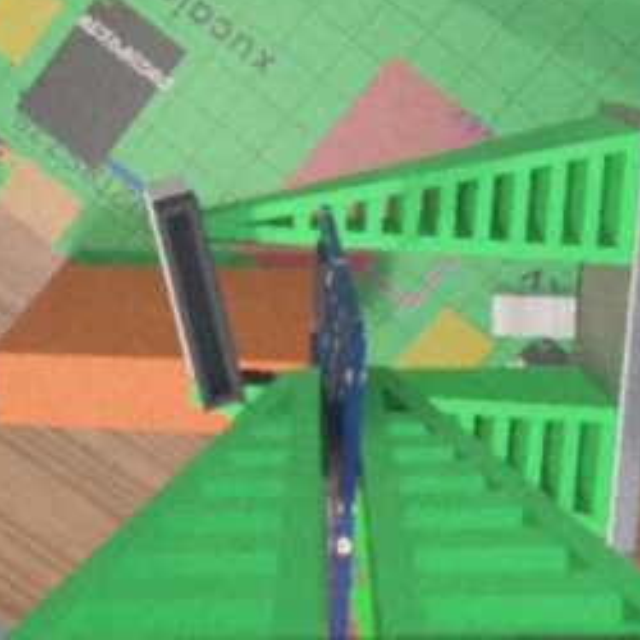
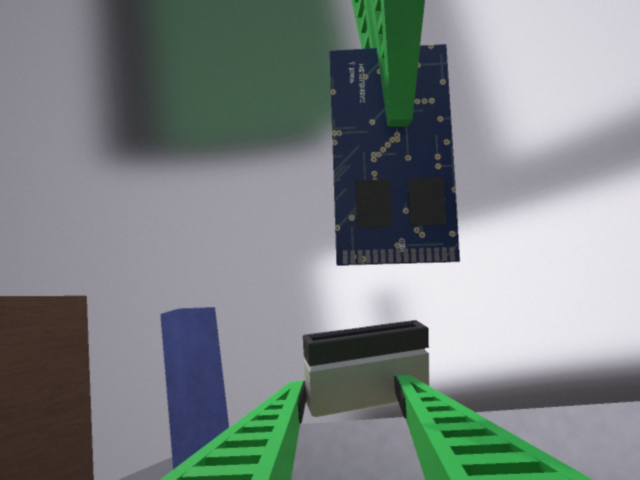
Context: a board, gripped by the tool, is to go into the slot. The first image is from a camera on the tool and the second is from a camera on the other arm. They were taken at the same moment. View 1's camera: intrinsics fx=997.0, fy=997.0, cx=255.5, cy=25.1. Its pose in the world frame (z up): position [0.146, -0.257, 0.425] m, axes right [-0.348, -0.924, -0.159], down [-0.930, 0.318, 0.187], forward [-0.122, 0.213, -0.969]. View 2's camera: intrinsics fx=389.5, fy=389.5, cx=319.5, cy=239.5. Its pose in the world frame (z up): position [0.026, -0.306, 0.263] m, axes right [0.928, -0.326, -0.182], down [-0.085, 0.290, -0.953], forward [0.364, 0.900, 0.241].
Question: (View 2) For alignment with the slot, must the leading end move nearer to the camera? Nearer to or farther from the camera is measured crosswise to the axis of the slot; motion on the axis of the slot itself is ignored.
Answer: no
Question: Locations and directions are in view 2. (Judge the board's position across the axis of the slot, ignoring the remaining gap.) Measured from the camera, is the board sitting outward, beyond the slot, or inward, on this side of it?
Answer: Inward
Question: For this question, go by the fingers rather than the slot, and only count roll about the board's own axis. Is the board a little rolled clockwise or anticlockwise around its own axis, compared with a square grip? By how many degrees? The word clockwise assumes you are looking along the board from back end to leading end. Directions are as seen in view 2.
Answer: clockwise, 7°
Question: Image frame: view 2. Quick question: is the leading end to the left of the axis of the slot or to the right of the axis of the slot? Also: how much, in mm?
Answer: right, 9.4 mm
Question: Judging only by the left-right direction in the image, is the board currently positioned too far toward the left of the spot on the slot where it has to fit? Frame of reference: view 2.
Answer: No
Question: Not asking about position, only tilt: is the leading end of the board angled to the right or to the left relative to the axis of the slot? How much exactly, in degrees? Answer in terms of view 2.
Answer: right, 1°
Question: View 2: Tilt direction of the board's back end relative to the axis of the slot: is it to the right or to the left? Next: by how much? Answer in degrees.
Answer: left, 1°
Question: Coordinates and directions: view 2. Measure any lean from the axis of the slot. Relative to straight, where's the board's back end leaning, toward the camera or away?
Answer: It's leaning away from the camera.
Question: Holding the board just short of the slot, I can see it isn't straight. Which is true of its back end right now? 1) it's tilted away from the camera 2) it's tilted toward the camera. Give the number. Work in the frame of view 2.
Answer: 1
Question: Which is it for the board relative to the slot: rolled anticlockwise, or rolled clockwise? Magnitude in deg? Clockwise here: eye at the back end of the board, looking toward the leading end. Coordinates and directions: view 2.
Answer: clockwise, 17°
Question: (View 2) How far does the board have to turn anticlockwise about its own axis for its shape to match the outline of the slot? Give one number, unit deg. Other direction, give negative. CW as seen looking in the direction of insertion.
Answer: 17
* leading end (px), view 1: (319, 305)
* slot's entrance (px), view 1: (201, 306)
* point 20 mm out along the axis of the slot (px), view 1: (220, 347)
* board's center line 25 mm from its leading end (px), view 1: (327, 363)
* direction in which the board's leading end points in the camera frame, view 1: [0.02, -0.03, 1.00]
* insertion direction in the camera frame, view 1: [-0.20, -0.05, 0.98]
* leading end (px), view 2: (397, 264)
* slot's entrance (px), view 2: (366, 330)
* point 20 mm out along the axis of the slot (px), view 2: (364, 267)
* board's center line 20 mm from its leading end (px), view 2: (393, 190)
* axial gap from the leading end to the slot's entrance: 23.4 mm
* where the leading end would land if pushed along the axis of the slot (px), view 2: (399, 348)
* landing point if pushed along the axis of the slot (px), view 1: (285, 263)
